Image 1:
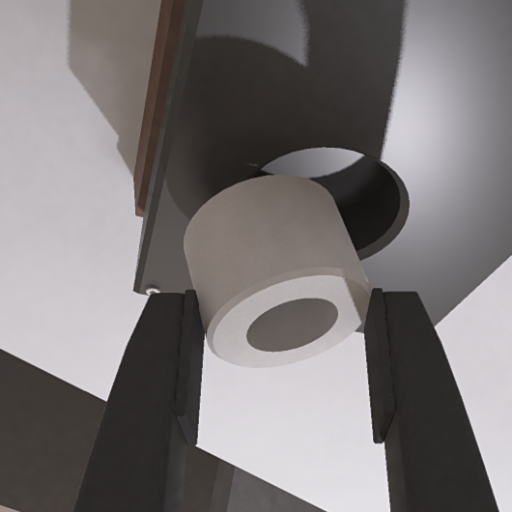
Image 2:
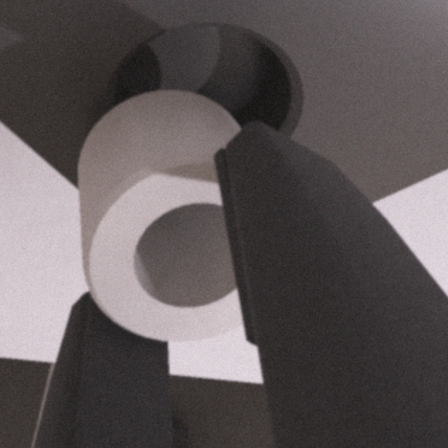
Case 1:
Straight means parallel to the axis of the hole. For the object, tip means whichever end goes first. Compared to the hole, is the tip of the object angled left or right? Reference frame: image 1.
Left.
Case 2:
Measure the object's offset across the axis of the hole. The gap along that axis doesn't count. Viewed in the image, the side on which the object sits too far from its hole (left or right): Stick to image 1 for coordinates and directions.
Left
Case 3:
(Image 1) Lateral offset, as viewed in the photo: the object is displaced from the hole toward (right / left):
Left
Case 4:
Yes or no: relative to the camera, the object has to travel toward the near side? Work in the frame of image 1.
No
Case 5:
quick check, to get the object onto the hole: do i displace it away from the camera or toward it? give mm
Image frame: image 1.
away from the camera, 1.1 mm
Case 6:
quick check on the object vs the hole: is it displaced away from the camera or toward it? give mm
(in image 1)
toward the camera, 1.1 mm
